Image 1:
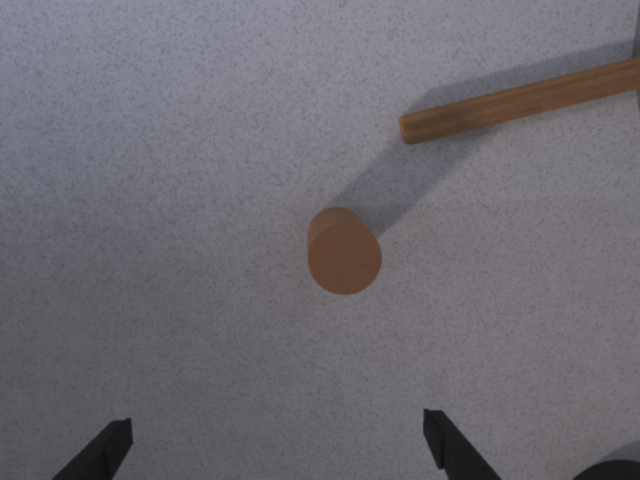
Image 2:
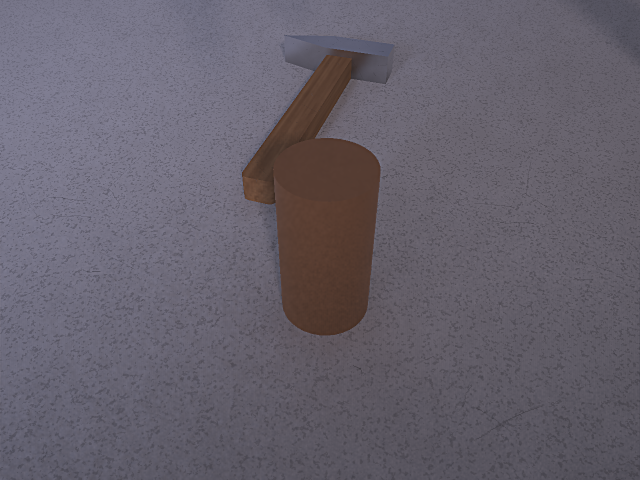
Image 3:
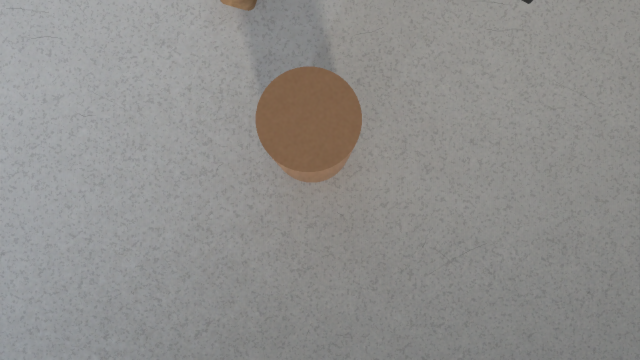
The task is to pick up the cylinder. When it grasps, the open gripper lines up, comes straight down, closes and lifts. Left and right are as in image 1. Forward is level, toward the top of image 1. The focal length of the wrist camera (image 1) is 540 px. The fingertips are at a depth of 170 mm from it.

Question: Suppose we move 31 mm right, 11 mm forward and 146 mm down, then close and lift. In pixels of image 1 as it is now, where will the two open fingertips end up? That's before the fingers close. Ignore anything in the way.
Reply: (264, 282) and (421, 278)

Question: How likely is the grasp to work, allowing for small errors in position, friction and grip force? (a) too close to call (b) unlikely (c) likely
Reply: b

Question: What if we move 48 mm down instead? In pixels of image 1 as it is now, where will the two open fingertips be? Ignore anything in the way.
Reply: (170, 368) and (397, 361)

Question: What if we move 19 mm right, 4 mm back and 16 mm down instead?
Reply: (204, 415) and (467, 407)
